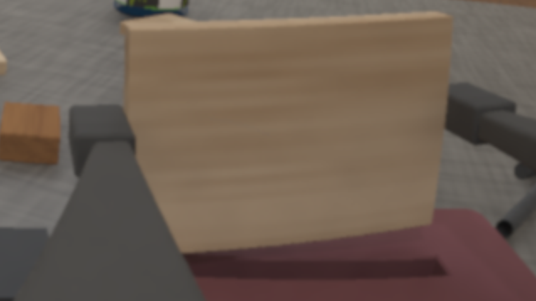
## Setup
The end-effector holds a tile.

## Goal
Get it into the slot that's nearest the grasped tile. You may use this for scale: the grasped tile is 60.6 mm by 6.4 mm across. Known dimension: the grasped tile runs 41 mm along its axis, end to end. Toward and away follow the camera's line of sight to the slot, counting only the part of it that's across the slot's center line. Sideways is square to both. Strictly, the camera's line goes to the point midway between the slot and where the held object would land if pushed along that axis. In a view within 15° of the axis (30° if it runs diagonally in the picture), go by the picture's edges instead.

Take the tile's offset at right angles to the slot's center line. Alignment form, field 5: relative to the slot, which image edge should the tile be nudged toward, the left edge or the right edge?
Right edge
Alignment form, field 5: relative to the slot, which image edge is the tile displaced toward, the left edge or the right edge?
Left edge
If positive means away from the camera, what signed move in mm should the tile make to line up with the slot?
-4.5 mm
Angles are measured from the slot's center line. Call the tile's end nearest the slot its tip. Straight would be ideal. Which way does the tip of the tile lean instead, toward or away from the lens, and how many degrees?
Toward the lens, 4°
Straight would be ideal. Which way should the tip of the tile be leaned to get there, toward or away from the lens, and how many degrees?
Away from the lens, 4°
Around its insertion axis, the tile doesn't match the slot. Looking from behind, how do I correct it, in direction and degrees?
Clockwise by 7°
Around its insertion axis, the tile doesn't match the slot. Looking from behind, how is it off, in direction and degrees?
Counter-clockwise by 7°
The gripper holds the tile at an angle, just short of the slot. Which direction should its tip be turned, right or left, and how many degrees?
Left, 6 degrees
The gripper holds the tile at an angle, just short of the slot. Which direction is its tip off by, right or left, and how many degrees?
Right, 6 degrees
